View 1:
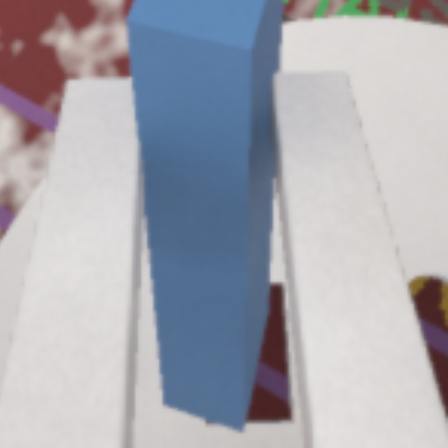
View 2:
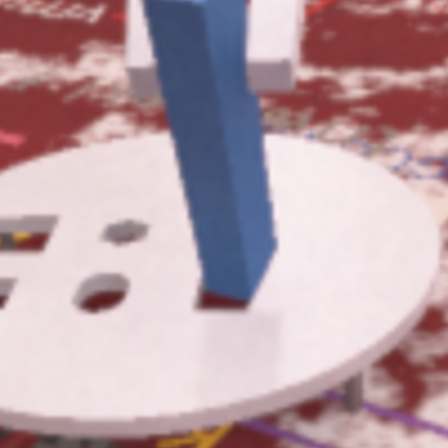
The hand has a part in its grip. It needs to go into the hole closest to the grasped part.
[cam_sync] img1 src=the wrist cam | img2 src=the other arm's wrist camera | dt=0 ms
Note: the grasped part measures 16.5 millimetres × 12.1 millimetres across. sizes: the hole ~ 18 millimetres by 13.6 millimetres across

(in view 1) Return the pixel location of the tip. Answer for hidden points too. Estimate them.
(217,356)

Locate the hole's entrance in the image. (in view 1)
(246,351)

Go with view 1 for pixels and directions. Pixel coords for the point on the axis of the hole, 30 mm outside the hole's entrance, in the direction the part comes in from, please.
(252,354)

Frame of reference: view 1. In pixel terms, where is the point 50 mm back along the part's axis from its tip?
(214,172)

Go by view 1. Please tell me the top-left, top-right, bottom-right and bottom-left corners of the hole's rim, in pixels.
(201,284), (284,282), (293,422), (204,425)

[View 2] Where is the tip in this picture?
(241,269)

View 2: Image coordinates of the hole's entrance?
(224,291)

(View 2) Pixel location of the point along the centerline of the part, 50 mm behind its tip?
(215,116)

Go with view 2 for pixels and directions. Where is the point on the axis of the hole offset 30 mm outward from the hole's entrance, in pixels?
(214,176)

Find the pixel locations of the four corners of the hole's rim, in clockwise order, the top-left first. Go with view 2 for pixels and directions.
(202,272), (256,272), (248,311), (191,311)

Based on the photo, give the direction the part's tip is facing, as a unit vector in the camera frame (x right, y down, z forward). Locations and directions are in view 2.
[0.18, 0.49, 0.85]

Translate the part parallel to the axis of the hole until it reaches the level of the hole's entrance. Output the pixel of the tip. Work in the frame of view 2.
(243,290)

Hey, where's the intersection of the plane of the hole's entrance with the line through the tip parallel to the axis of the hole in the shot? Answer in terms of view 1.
(217,355)

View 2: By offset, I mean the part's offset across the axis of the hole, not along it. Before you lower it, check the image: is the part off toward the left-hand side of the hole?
No

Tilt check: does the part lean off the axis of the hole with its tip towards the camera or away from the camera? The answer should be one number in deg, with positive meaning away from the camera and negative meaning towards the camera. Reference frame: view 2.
22

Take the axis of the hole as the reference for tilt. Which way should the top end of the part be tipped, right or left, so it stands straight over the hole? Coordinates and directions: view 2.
It should be tipped right.

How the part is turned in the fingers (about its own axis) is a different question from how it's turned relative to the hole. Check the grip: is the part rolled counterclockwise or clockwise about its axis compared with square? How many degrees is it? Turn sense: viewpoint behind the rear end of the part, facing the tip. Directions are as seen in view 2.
clockwise, 17 deg

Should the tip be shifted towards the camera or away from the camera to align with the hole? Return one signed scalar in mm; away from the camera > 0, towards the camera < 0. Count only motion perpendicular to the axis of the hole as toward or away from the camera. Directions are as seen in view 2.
0.3

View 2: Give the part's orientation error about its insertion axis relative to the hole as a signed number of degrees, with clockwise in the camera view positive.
17°

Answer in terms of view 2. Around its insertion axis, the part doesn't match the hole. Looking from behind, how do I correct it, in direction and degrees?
Counter-clockwise by 17°
